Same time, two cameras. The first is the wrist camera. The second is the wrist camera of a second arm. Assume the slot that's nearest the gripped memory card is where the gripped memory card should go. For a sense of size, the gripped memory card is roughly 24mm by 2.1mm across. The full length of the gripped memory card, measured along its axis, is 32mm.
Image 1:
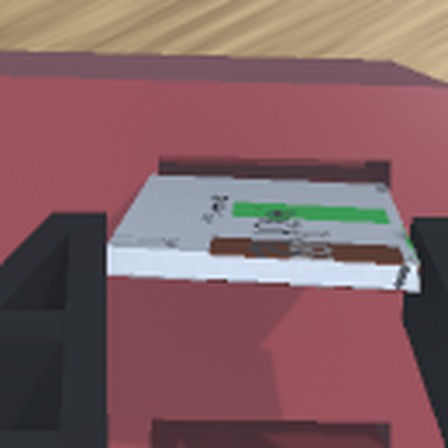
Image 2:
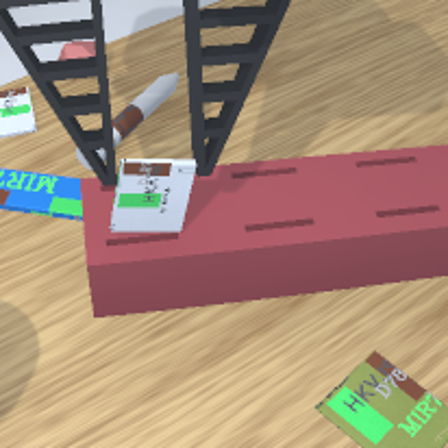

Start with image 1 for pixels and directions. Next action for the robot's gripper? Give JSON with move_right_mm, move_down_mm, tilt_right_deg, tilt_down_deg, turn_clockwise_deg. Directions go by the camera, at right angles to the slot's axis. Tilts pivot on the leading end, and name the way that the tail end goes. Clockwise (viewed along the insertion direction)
{"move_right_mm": 1.4, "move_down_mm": -1.1, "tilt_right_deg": 9, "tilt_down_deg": 1, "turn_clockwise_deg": 0}
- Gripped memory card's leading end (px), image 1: (267, 190)
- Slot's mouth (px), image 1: (275, 172)
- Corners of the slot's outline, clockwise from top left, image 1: (158, 155), (391, 160), (391, 189), (157, 184)
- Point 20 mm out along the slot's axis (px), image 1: (309, 216)
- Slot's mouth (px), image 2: (142, 239)
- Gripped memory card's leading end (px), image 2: (145, 229)
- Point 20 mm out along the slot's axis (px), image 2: (140, 198)
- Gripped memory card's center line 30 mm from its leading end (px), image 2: (157, 165)
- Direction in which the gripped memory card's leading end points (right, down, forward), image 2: [-0.15, 0.68, 0.72]
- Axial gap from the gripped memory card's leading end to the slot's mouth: 3.5 mm
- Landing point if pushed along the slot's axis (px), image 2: (145, 236)
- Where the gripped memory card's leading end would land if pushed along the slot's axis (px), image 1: (262, 183)
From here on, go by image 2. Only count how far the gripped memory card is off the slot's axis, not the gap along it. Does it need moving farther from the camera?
No.
